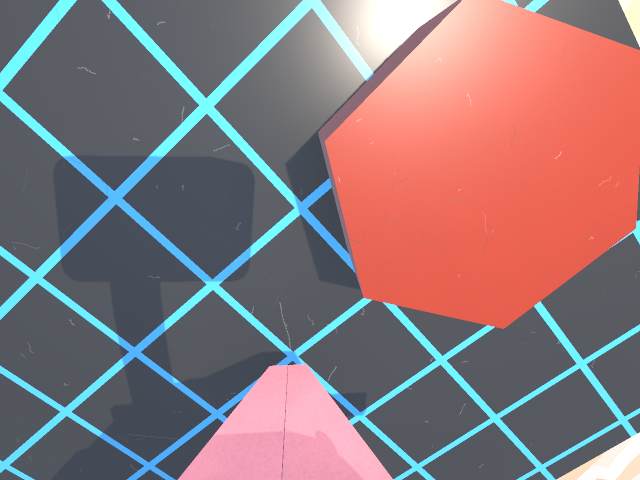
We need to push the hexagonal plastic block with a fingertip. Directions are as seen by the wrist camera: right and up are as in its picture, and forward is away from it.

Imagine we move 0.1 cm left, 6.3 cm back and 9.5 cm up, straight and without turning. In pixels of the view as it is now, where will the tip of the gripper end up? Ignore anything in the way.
(256, 35)

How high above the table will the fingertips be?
4.3 cm

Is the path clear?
Yes

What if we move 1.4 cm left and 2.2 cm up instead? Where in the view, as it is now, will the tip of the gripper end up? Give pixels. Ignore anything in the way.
(251, 322)

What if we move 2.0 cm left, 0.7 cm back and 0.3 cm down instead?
(233, 396)
